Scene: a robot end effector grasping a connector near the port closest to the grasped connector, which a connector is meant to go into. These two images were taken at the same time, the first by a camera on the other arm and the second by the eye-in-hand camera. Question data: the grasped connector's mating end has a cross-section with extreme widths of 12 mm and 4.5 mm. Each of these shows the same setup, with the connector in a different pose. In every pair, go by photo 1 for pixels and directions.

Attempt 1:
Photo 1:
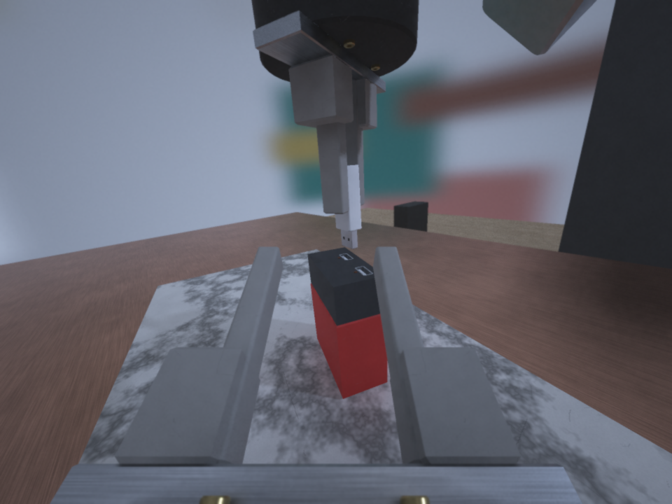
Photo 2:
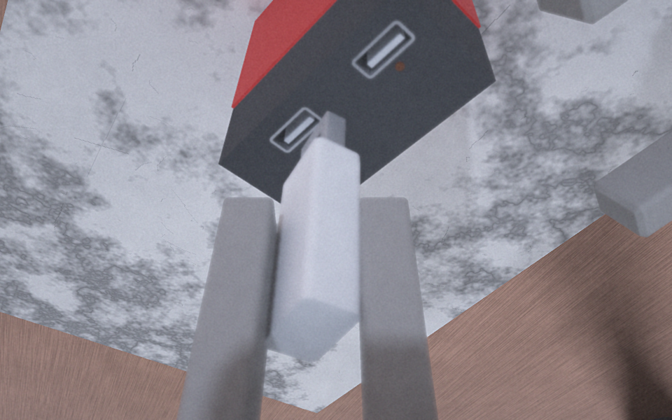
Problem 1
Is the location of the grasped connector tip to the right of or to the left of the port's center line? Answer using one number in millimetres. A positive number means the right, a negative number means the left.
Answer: 2.9

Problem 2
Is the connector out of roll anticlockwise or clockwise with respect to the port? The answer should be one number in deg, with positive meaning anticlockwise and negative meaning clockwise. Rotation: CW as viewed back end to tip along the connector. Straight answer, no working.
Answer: 13

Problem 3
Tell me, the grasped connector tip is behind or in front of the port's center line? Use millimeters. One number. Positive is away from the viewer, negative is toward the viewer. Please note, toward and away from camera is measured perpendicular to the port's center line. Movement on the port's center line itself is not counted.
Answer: -9.3

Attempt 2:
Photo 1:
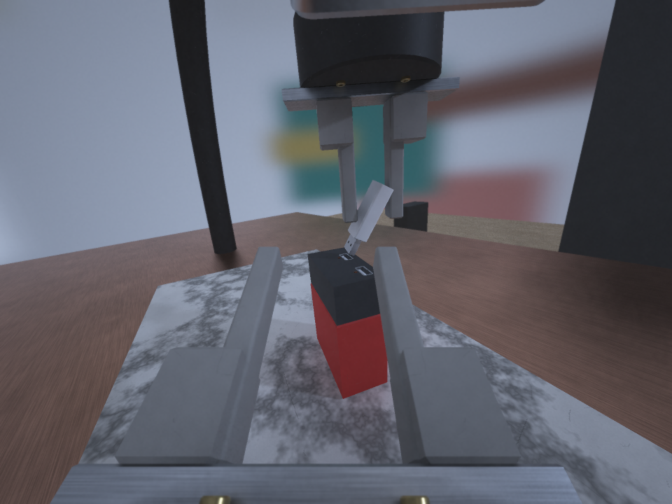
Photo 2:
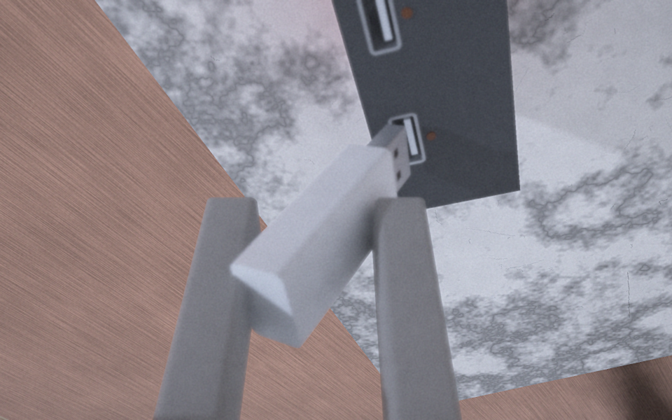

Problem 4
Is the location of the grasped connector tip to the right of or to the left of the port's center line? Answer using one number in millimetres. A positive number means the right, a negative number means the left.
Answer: 2.2

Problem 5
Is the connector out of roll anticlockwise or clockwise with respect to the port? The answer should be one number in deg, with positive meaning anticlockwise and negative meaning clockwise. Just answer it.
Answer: -4

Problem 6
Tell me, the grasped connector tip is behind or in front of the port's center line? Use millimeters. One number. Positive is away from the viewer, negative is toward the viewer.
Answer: -0.3

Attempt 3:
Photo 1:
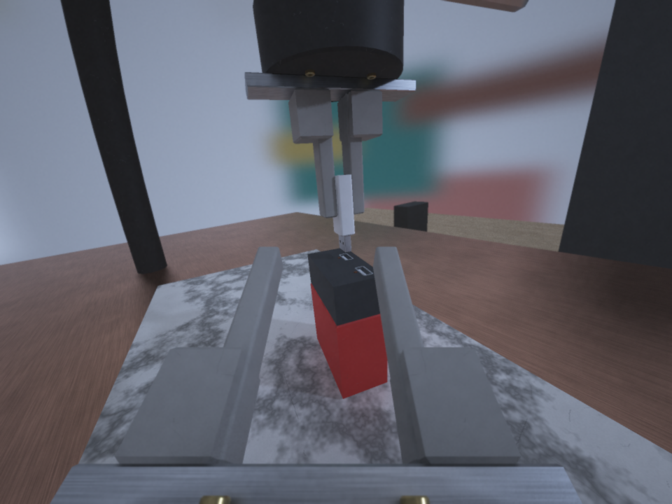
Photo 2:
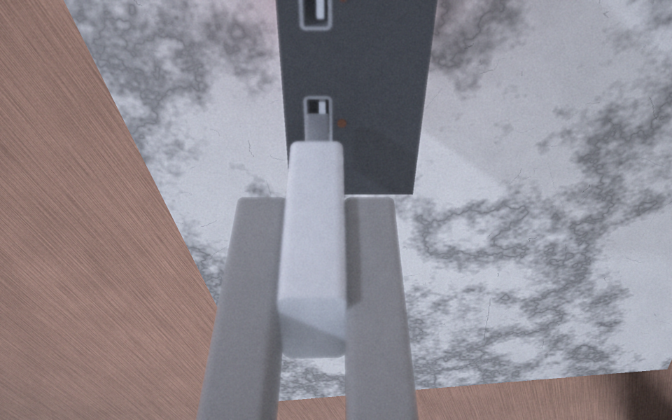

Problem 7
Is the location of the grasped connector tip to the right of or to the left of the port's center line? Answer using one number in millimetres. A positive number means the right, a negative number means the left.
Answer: -0.1

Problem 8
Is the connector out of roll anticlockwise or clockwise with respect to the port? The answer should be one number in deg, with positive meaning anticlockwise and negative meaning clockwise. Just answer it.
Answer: 0

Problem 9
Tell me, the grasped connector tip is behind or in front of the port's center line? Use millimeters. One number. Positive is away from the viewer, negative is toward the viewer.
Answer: -0.1
